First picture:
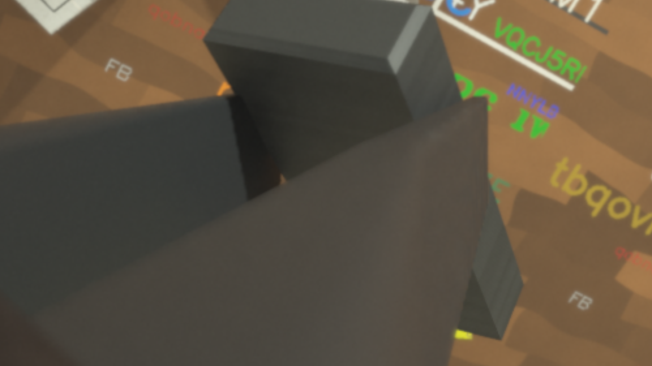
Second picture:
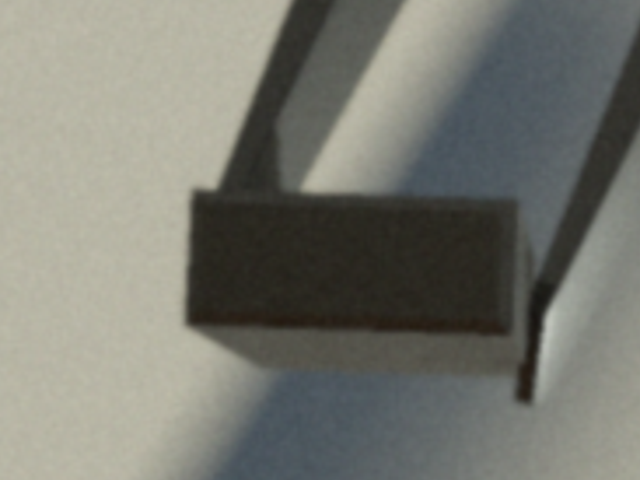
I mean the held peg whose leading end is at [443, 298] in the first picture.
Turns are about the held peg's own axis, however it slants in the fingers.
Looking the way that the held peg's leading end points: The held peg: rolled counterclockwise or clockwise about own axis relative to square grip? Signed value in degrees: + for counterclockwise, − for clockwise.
-14

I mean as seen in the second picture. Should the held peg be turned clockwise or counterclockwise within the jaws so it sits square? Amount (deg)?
14° clockwise

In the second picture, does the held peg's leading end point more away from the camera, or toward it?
Toward

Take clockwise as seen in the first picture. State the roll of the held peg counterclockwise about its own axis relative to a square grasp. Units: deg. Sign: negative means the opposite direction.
-14

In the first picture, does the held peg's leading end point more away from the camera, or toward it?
Away

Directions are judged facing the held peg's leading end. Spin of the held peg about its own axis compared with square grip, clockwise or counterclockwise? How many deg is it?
14° counterclockwise
